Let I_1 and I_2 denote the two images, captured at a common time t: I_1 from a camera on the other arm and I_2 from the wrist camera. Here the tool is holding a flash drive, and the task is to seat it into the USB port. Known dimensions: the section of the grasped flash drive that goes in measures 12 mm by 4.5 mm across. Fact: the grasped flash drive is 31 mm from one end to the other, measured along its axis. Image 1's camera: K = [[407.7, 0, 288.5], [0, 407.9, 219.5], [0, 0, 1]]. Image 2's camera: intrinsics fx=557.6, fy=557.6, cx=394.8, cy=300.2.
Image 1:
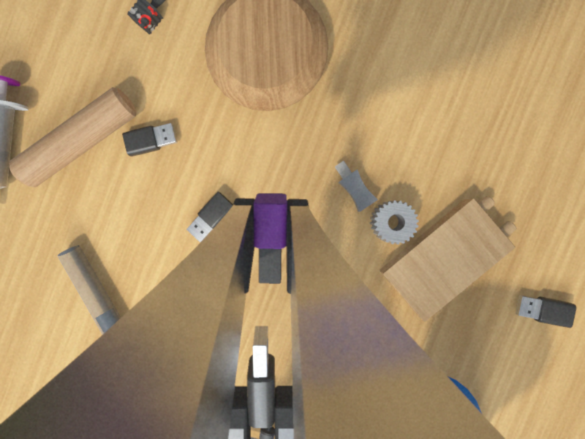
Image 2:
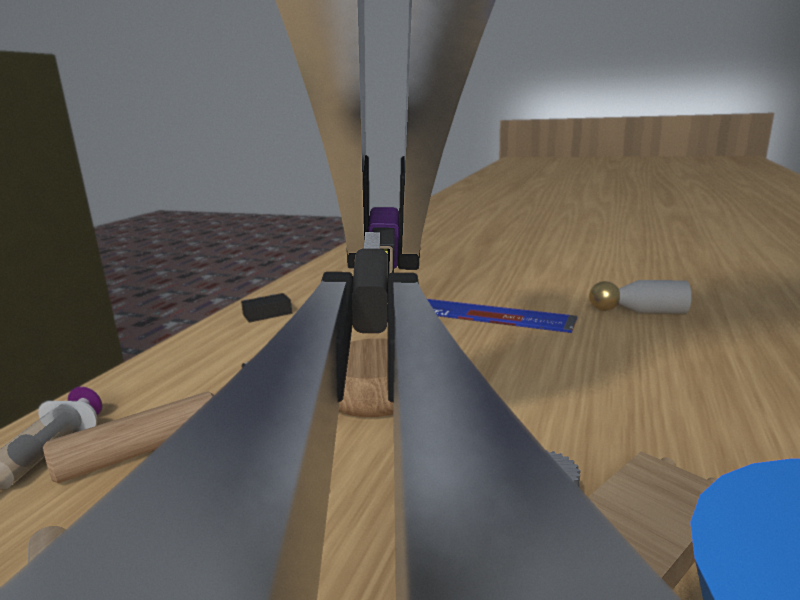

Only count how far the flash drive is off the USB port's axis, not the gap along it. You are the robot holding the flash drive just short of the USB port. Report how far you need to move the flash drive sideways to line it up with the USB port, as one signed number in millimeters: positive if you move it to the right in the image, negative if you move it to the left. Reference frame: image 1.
+3.3 mm

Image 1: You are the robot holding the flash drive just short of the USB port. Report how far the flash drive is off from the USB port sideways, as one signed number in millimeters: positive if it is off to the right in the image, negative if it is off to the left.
-3.3 mm

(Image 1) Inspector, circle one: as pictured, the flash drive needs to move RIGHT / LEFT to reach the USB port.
Right

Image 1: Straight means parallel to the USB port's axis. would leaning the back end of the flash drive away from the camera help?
no

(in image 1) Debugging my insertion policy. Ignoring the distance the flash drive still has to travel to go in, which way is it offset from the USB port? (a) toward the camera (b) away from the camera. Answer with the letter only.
a
